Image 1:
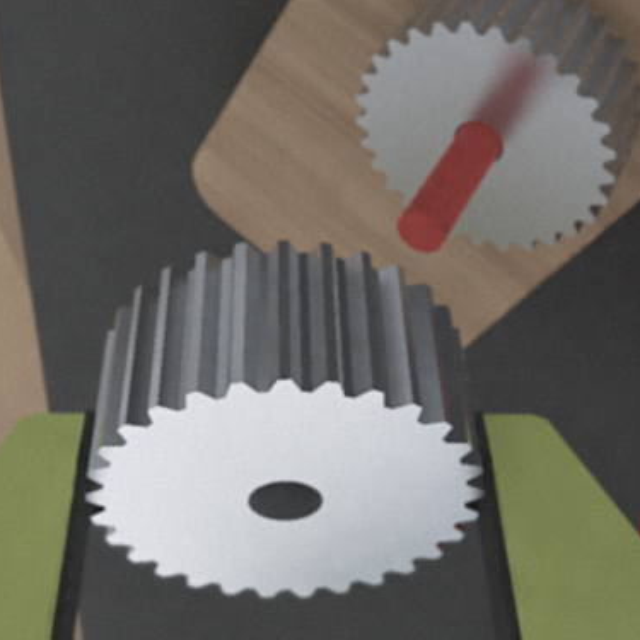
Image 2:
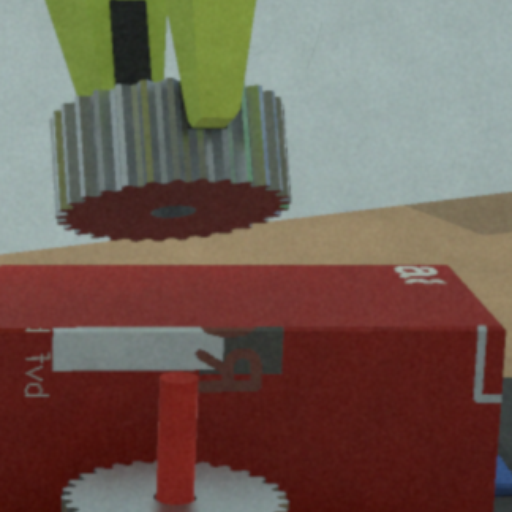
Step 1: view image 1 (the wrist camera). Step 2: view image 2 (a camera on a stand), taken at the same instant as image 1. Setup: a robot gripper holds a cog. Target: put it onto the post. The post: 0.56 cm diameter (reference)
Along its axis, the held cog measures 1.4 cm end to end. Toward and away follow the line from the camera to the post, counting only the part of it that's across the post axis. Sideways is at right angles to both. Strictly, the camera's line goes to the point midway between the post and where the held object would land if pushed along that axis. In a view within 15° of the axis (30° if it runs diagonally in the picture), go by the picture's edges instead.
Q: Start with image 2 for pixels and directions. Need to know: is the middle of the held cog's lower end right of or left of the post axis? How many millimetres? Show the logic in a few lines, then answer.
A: Leading end at x=173, y=211, post at x=179, y=377
Gap along the axis ≈ 25.6 mm
Pushed straight on, it lands at x=167, y=385
Its miss has a component of 11.2 px left
Scale that way ≈ 6.91 px/mm
Offset = 11.2 / 6.91 = 1.6 mm
Final answer: Left, 1.6 mm

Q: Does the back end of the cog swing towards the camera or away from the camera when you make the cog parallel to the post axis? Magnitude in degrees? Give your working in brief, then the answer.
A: If it were straight, the cog would be seen about 76° from end-on
It's seen about 105° from end-on
Its back end leans 105 - 76 = 29° away from the camera, so its leading end points towards the camera
Final answer: Towards, 29°

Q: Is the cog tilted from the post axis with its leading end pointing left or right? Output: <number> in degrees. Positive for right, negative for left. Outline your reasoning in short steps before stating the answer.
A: Leading end at x=173, y=211
10 mm back along its center line: x=168, y=143
If it were straight, that would be at x=176, y=142
The difference has a component of 7.4 px left
At about 7.09 px/mm, that's 7.4 / 7.09 = 1.0 mm
Its back end leans asin(1.0 / 10) = 6° that way, so its leading end points right
Final answer: 6

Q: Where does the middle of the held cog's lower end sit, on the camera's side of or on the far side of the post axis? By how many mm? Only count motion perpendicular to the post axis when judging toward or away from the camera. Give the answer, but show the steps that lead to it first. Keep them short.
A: Image 2: leading end at x=173, y=211, post at x=179, y=377
Image 1: leading end at x=284, y=362, post at x=419, y=232
Let g be the gap along the axis, d the offset away from image 2's camera, and s the offset to the right in image 2
s ≈ -1.6 mm
In image 2 it looks 23.3 mm out along the axis: 0.96 g + 0.3 d = 23.3
In image 1 it looks -4.0 mm across the axis (right is positive): 1.0 d + 0.01 s = -4.0
Solving: g = 25.5 mm, d = -4.0 mm
Final answer: Camera's side, 4.0 mm
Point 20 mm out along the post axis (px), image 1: x=340, y=355
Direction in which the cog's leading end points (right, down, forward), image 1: [-0.01, -0.65, 0.76]
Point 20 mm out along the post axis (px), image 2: x=183, y=243
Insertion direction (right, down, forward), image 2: [-0.03, 0.96, 0.28]
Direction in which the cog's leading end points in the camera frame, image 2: [0.07, 0.98, -0.21]
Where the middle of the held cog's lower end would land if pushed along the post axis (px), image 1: x=394, y=204
